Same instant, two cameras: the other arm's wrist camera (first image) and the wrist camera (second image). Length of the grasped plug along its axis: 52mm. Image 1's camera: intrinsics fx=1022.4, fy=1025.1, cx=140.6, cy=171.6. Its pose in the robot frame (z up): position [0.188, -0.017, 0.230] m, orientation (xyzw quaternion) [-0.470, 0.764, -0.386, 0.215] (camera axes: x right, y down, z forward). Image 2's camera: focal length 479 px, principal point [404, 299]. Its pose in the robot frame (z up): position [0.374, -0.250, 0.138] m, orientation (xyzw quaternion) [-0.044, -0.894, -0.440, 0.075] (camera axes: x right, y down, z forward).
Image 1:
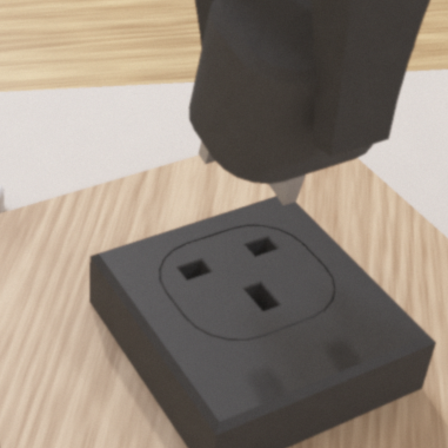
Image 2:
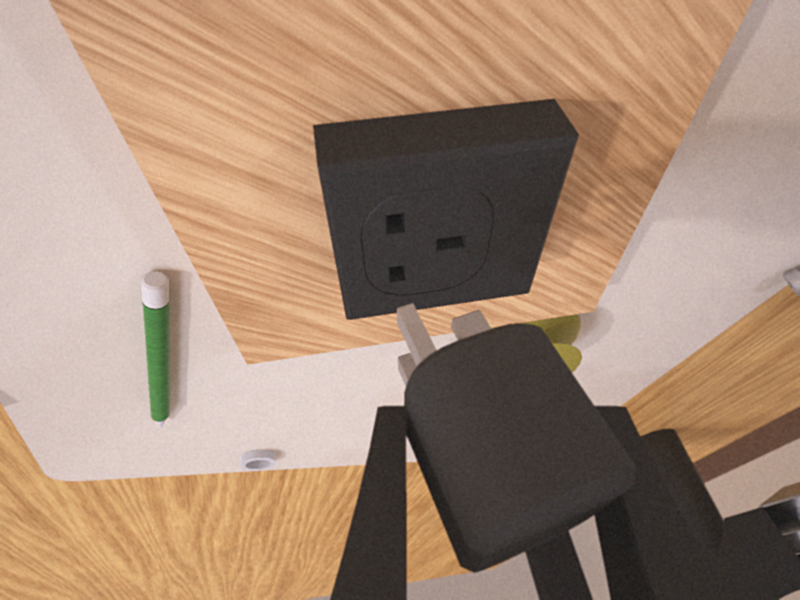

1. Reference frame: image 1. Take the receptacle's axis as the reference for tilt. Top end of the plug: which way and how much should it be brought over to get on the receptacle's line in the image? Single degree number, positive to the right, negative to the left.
-6.7°
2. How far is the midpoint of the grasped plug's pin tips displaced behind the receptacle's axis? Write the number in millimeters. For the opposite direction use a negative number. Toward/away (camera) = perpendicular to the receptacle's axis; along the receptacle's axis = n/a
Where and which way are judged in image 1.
6.0
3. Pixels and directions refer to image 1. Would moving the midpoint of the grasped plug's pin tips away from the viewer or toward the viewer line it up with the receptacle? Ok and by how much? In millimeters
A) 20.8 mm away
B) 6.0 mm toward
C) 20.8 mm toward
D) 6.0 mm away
B
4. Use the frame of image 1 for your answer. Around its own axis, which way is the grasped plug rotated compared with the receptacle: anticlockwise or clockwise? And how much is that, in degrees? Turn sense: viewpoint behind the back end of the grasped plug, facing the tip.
0.8° clockwise
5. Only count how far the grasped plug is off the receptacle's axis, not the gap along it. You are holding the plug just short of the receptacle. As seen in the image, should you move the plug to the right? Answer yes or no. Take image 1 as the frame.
No
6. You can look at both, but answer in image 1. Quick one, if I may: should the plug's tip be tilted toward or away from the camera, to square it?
Toward
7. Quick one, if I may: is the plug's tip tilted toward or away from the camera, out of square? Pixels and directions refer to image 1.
Away
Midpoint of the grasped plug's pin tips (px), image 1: [266, 172]
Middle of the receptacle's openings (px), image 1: [246, 278]
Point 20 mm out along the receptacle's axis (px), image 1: [254, 222]
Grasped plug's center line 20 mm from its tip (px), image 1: [283, 117]
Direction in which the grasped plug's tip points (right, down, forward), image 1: [-0.12, 0.66, 0.74]
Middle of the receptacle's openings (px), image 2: [427, 247]
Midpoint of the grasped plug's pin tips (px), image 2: [438, 326]
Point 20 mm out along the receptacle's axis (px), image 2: [441, 297]
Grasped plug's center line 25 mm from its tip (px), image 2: [483, 410]
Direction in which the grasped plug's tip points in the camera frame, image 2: [-0.37, -0.74, 0.56]
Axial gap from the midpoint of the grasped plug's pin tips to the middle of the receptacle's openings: 32.3 mm
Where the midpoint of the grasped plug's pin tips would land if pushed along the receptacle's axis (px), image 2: [415, 237]
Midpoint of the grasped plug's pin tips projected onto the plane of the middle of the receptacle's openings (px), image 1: [253, 264]
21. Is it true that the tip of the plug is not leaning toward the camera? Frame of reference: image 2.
No
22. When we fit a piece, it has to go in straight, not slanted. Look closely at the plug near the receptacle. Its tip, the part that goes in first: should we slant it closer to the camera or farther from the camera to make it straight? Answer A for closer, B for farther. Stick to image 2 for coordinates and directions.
B
